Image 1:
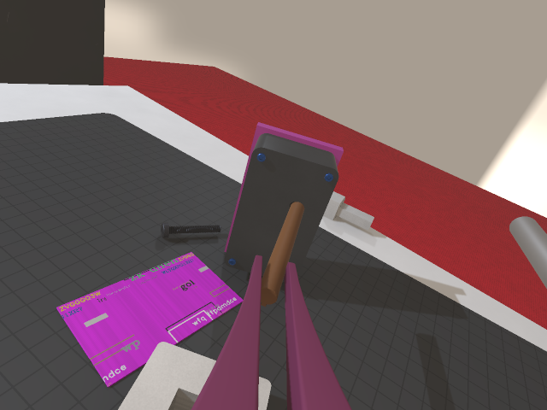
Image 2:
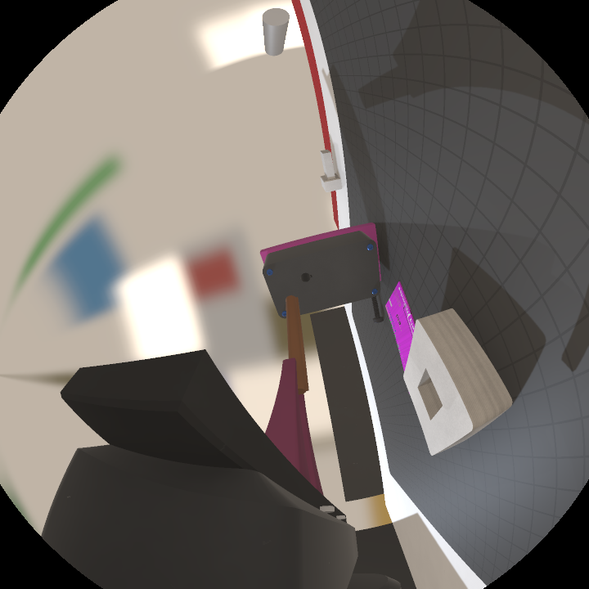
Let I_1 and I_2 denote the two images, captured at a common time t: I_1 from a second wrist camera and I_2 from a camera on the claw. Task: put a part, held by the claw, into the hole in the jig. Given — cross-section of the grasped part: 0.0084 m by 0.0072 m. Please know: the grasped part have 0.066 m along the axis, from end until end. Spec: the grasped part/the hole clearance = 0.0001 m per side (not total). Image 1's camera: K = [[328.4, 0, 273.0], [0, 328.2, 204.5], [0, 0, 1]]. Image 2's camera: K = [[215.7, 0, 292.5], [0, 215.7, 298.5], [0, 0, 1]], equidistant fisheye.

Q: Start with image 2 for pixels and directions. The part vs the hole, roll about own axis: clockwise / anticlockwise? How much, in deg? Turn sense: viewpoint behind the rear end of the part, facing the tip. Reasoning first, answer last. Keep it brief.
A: Across its tip, its midline runs from [284, 301] to [297, 298]
Matched to the hole, that would run from [284, 301] to [297, 298]
So it's rolled about 0°
So: 0°
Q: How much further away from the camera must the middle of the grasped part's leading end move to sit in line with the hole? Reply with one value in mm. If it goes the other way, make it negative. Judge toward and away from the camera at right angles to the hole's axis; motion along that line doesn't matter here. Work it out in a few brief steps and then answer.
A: Image 2: tip at [291, 299], hole at [305, 277]
Image 1: tip at [297, 208], hole at [295, 207]
Let g be the gap along the axis, d the offset away from image 2's camera, and s the offset to the right in image 2
s ≈ -11.6 mm
In image 2 it looks 12.7 mm out along the axis: 0.44 g + 0.89 d + 0.07 s = 12.7
In image 1 it looks 0.4 mm out along the axis: 0.49 g - 0.36 d + 0.79 s = 0.4
Solving: g = 22.5 mm, d = 4.1 mm
So: -4.1
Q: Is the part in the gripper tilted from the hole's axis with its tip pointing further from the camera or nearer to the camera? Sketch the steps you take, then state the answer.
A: If it were straight, the part would be seen about 32° from end-on
It's seen about 40° from end-on
Its rear end leans 40 - 32 = 8° further from the camera, so its tip points nearer to the camera
So: Nearer
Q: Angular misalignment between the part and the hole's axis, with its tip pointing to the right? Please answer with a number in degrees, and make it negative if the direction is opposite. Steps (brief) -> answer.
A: Tip at [291, 299]
50 mm back along its center line: [296, 363]
If it were straight, that would be at [292, 355]
The difference has a component of 2.2 px to the right
At about 2.06 px/mm, that's 2.2 / 2.06 = 1.1 mm
Its rear end leans asin(1.1 / 50) = 1° that way, so its tip points to the left
So: -1
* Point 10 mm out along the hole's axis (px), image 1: [294, 215]
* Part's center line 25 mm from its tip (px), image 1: [288, 233]
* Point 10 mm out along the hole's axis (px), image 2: [306, 283]
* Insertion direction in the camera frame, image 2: [-0.02, -0.52, 0.85]
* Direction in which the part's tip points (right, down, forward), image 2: [-0.06, -0.63, 0.77]
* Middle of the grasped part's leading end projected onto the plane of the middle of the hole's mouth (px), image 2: [290, 283]
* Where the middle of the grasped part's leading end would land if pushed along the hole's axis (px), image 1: [298, 188]
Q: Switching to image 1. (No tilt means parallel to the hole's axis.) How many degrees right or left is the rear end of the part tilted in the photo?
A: 8° left.
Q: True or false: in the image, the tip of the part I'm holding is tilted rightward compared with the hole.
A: True
